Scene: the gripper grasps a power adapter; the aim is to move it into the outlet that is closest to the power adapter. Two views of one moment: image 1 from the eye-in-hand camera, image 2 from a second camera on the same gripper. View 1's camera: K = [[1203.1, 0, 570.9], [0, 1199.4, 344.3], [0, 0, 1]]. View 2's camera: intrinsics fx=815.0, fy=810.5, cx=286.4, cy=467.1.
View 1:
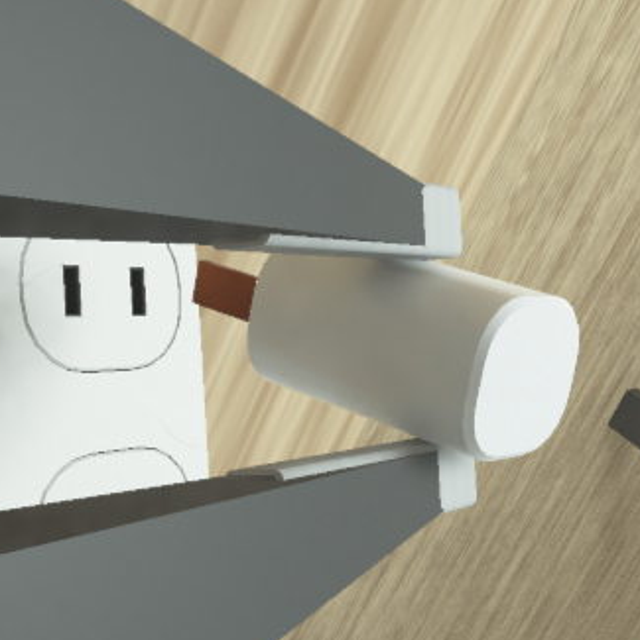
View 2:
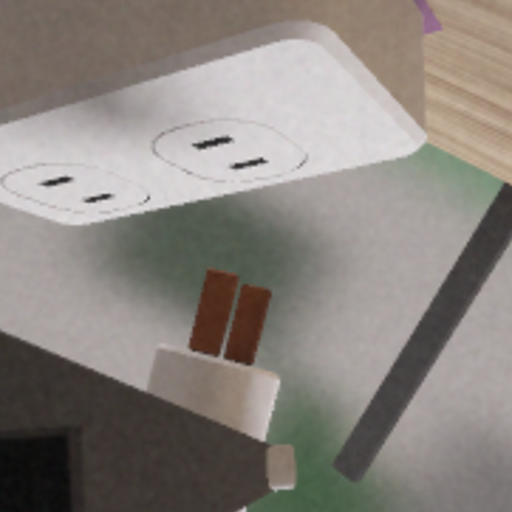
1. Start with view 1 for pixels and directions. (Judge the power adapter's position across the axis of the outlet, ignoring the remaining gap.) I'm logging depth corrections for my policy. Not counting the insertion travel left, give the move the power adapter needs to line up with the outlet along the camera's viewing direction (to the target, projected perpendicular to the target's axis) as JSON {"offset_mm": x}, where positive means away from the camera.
{"offset_mm": -2.2}

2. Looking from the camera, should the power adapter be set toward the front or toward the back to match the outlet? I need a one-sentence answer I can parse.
It should be set toward the front.

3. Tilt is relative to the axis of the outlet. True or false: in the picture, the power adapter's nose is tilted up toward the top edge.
True

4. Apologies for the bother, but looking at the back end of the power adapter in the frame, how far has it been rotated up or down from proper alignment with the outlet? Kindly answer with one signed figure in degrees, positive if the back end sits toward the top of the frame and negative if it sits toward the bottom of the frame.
-17°

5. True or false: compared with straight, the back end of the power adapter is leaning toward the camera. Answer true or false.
true

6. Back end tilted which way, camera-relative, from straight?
Toward the camera.
